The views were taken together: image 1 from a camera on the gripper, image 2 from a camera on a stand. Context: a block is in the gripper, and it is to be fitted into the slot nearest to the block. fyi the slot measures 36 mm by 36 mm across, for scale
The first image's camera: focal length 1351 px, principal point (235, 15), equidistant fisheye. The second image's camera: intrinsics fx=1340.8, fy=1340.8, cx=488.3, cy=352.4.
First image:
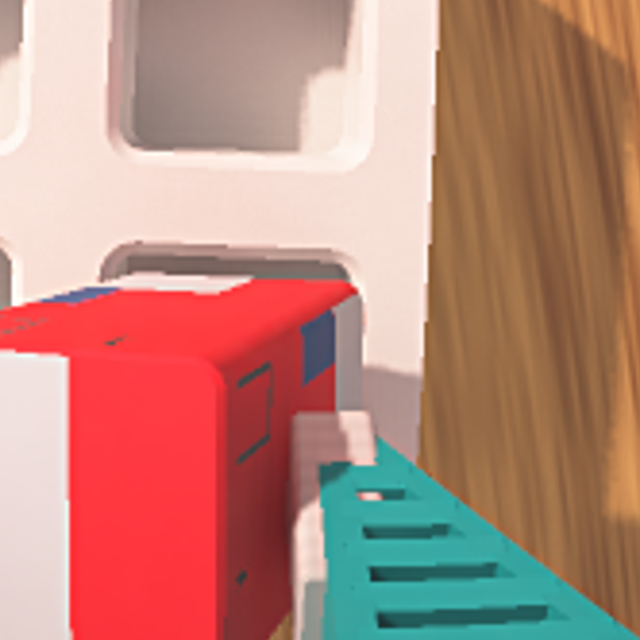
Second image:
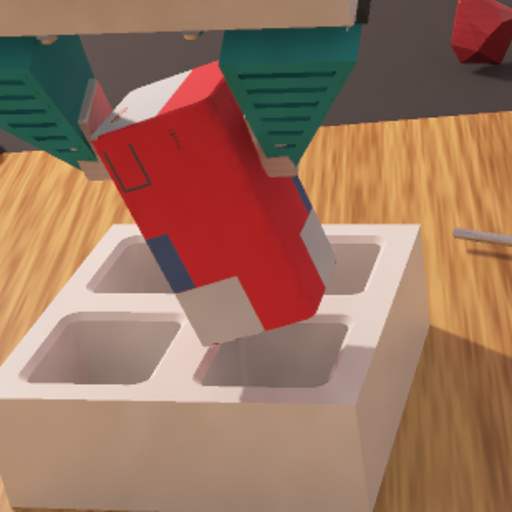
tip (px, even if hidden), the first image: (238, 402)
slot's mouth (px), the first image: (229, 378)
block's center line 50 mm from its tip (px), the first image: (103, 491)
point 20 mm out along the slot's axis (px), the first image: (229, 406)
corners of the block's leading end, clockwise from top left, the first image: (125, 276), (360, 286), (355, 527), (125, 506)
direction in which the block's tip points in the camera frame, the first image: [0.28, 0.08, 0.96]
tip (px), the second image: (272, 302)
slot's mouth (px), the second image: (275, 348)
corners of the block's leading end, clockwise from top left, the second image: (234, 289), (337, 258), (314, 317), (203, 349)
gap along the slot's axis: 15.3 mm
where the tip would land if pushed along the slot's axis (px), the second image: (279, 349)
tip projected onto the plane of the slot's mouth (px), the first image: (237, 380)
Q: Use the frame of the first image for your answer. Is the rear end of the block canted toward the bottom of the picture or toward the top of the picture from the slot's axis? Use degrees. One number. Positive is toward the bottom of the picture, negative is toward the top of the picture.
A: -1
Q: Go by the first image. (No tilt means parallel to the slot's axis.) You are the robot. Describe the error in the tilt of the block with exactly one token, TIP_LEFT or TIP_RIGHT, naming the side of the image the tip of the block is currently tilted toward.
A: TIP_RIGHT
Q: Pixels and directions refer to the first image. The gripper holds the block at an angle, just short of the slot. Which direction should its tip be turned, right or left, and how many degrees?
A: Left, 17 degrees
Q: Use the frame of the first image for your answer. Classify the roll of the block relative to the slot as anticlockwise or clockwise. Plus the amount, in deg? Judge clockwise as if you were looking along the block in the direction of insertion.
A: anticlockwise, 2 degrees
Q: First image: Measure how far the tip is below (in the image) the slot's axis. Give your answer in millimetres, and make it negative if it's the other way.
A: 0.4
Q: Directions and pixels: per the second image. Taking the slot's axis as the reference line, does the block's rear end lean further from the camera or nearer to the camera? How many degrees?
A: further, 6 degrees
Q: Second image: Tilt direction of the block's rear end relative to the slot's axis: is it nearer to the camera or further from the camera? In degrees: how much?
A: further, 6 degrees
